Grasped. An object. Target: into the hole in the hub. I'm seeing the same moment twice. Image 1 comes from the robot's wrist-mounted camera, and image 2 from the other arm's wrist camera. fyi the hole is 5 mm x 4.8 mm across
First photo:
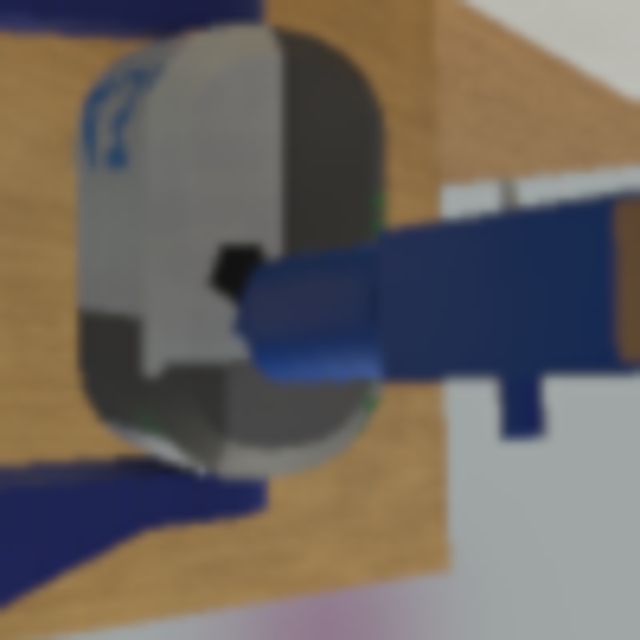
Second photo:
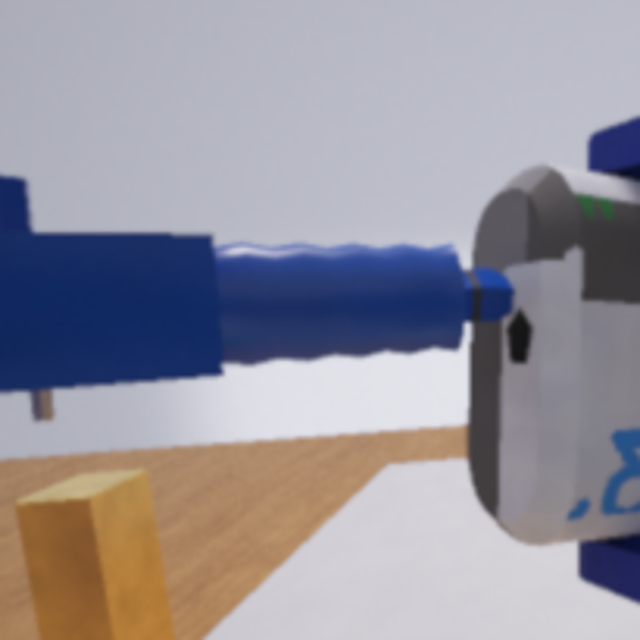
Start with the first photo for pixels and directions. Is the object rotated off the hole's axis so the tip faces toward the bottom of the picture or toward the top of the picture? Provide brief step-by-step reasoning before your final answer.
Tip at x=252, y=322
30 mm back along its center line: x=490, y=299
If it were straight, that would be at x=455, y=348
The difference has a component of 52.7 px toward the top of the picture
At about 17.05 px/mm, that's 52.7 / 17.05 = 3.1 mm
Its rear end leans asin(3.1 / 30) = 6° that way, so its tip points toward the bottom of the picture
=> Down

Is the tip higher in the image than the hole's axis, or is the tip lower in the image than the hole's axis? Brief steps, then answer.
Tip at x=252, y=322, hole at x=241, y=273
Gap along the axis ≈ 0.9 mm
Pushed straight in, it lands at x=247, y=321
Its miss has a component of 47.0 px toward the bottom of the picture
Scale that way ≈ 13.79 px/mm
Offset = 47.0 / 13.79 = 3.4 mm
=> Lower

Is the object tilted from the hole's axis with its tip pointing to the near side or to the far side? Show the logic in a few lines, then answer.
Tip at x=252, y=322
30 mm back along its center line: x=490, y=299
If it were straight, that would be at x=455, y=348
The difference has a component of 30.7 px to the far side
At about 15.19 px/mm, that's 30.7 / 15.19 = 2.0 mm
Its rear end leans asin(2.0 / 30) = 4° that way, so its tip points to the near side
=> Near side

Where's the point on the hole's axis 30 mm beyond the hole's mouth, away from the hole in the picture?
x=440, y=288

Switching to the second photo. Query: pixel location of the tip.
x=507, y=296

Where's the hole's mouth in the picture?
x=519, y=338

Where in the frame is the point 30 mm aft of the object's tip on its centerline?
x=70, y=310

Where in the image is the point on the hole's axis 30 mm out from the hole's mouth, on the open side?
x=84, y=321

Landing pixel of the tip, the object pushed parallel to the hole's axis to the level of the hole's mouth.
x=517, y=297
